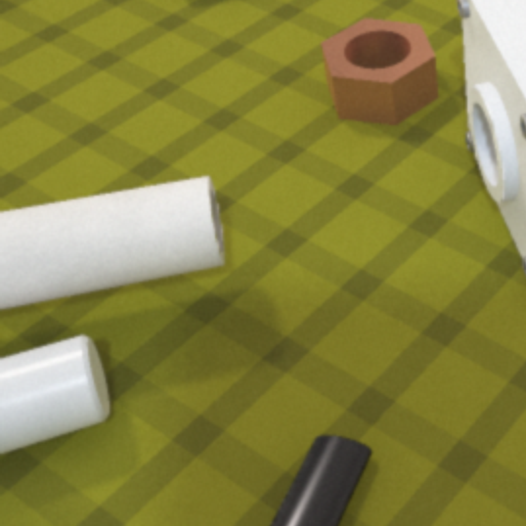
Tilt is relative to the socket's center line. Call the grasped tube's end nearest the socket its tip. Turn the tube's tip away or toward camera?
away
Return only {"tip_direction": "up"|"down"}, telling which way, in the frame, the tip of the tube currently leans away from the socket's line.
{"tip_direction": "down"}
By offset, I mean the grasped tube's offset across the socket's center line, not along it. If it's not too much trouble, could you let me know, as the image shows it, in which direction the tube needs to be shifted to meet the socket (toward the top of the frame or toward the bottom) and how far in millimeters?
Toward the top of the frame, 4 mm
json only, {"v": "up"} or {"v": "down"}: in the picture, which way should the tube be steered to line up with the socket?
{"v": "up"}
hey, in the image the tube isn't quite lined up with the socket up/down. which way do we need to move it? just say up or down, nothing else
up
